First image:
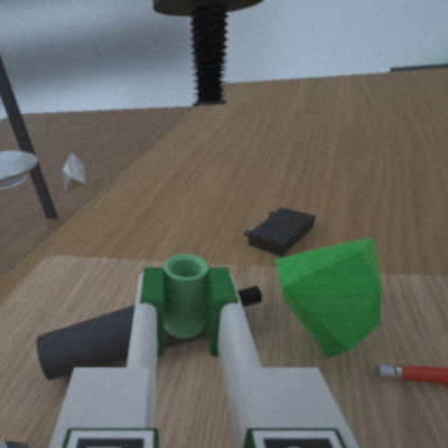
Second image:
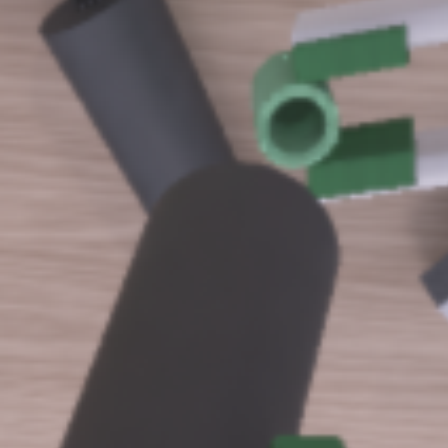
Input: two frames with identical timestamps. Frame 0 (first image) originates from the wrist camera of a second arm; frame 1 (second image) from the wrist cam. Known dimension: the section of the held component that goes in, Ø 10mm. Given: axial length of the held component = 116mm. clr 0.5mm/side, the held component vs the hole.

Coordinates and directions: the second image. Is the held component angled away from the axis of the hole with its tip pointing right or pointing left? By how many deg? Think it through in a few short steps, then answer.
Tip at (258, 192)
50 mm back along its center line: (207, 356)
If it were straight, that would be at (273, 324)
The difference has a component of 71.5 px left
At about 8.18 px/mm, that's 71.5 / 8.18 = 8.7 mm
Its back end leans asin(8.7 / 50) = 10° that way, so its tip points right
=> 10° right
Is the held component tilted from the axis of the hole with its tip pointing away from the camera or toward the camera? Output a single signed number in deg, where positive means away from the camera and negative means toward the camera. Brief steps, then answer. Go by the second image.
Tip at (258, 192)
50 mm back along its center line: (207, 356)
If it were straight, that would be at (273, 324)
The difference has a component of 20.6 px away from the camera
At about 7.37 px/mm, that's 20.6 / 7.37 = 2.8 mm
Its back end leans asin(2.8 / 50) = 3° that way, so its tip points toward the camera
=> -3
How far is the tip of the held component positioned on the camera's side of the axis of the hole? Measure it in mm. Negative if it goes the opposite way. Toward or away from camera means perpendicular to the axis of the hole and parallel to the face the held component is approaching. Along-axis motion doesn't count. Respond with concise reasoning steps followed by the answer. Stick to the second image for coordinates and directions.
The second image: tip at (258, 192), hole at (297, 127)
The first image: tip at (209, 104), hole at (186, 265)
Let g be the gap along the axis, d the offset away from the second image's camera, and s the offset to the right in the second image
s ≈ -8.2 mm
In the second image it looks 7.7 mm out along the axis: 0.28 g + 0.96 d + 0.06 s = 7.7
In the first image it looks 45.2 mm out along the axis: 0.82 g - 0.06 d - 0.57 s = 45.2
Solving: g = 49.0 mm, d = -5.8 mm
=> +5.8
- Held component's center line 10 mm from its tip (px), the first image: (209, 62)
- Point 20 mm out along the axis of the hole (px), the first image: (188, 213)
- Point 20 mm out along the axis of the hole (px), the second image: (304, 159)
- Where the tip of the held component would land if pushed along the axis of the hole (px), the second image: (248, 108)
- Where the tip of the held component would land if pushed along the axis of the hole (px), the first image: (199, 252)
